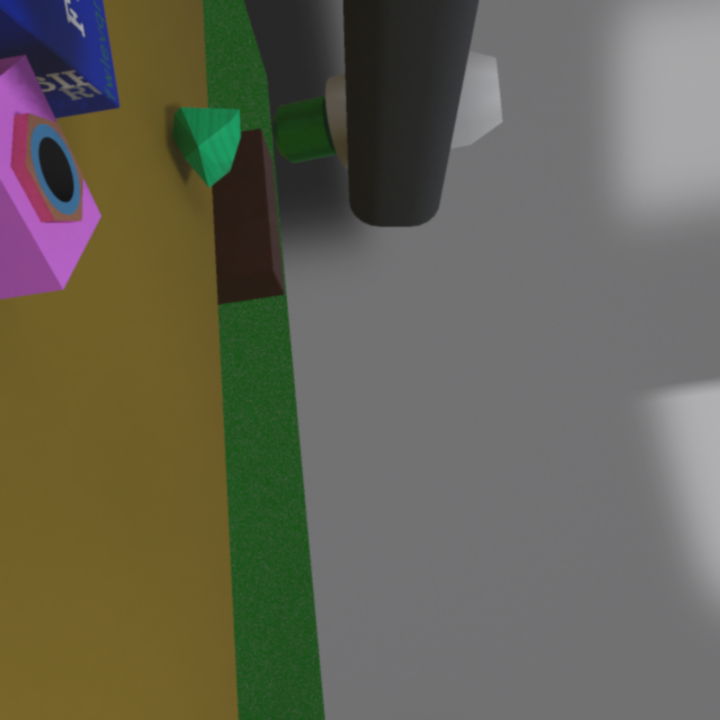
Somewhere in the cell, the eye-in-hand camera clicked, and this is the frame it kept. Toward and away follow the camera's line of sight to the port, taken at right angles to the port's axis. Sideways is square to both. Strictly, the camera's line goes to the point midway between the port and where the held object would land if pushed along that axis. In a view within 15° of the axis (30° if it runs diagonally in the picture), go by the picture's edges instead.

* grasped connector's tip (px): [280, 136]
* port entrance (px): [57, 170]
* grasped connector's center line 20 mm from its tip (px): [365, 118]
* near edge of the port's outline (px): [41, 172]
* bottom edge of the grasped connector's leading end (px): [284, 156]
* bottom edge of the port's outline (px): [67, 202]
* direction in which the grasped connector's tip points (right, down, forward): [-0.96, 0.10, 0.25]
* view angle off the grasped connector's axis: 71°
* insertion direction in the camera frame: [-0.99, 0.14, 0.04]
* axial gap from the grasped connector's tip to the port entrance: 45 mm
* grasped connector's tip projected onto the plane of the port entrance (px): [84, 167]

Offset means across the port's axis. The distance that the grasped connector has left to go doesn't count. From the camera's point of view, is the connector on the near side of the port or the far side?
The far side.

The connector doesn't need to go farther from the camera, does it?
No, it doesn't.

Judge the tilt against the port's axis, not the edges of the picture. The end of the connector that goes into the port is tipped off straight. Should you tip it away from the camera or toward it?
toward

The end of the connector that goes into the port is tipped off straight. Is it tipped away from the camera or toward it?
away

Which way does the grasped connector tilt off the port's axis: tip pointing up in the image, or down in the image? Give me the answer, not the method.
down

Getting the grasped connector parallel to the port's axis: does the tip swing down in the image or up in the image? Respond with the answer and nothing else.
up
